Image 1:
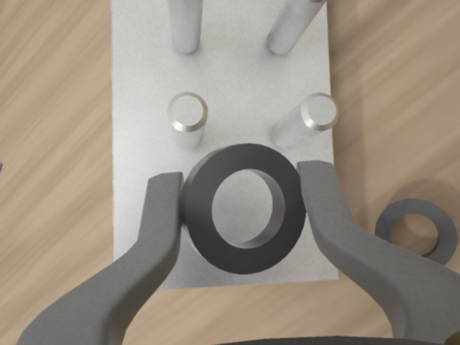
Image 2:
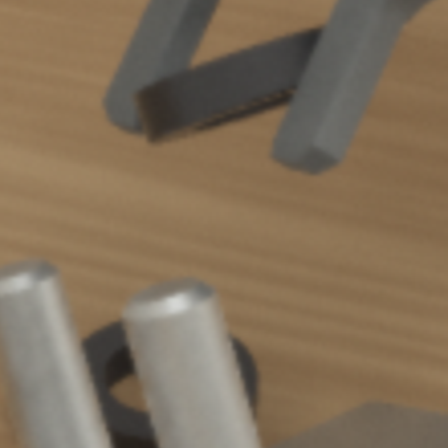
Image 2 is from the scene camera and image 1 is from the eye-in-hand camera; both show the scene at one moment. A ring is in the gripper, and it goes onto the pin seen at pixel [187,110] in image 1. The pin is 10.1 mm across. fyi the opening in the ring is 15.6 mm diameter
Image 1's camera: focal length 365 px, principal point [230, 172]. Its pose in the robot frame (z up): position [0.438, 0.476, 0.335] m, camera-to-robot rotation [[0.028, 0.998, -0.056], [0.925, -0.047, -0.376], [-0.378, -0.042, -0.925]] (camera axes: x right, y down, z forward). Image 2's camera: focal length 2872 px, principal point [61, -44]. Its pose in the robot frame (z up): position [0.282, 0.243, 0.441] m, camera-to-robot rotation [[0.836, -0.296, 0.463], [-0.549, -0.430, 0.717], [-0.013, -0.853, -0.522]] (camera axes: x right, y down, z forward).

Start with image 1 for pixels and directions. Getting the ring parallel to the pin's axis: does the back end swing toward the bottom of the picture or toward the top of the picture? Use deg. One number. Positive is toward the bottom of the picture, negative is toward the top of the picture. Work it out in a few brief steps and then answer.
Leading end at [239, 205]
10 mm back along its center line: [259, 211]
If it were straight, that would be at [246, 207]
The difference has a component of 4.0 px toward the bottom of the picture
At about 5.45 px/mm, that's 4.0 / 5.45 = 0.7 mm
Its back end leans asin(0.7 / 10) = 4° that way, so its leading end points toward the top of the picture
So: -4
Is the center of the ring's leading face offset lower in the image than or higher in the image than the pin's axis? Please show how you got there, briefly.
Leading end at [239, 205], pin at [187, 110]
Gap along the axis ≈ 11.8 mm
Pushed straight on, it lands at [232, 204]
Its miss has a component of 93.1 px toward the bottom of the picture
Scale that way ≈ 4.1 px/mm
Offset = 93.1 / 4.1 = 22.7 mm
So: Lower
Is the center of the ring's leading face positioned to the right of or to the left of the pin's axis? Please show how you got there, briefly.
Leading end at [239, 205], pin at [187, 110]
Gap along the axis ≈ 11.8 mm
Pushed straight on, it lands at [232, 204]
Its miss has a component of 44.9 px to the right
Scale that way ≈ 4.11 px/mm
Offset = 44.9 / 4.11 = 10.9 mm
So: Right
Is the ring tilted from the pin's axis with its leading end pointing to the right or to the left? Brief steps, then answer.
Leading end at [239, 205]
10 mm back along its center line: [259, 211]
If it were straight, that would be at [246, 207]
The difference has a component of 12.5 px to the right
At about 5.36 px/mm, that's 12.5 / 5.36 = 2.3 mm
Its back end leans asin(2.3 / 10) = 13° that way, so its leading end points to the left
So: Left
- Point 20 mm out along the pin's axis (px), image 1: [187, 86]
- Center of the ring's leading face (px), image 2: [260, 108]
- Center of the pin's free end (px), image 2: [164, 290]
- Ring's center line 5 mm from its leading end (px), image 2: [245, 64]
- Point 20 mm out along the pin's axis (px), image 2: [111, 105]
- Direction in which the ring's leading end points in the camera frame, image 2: [0.31, 0.94, -0.13]
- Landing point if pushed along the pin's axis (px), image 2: [289, 210]
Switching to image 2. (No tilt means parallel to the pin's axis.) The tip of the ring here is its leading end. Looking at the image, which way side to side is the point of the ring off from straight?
Right
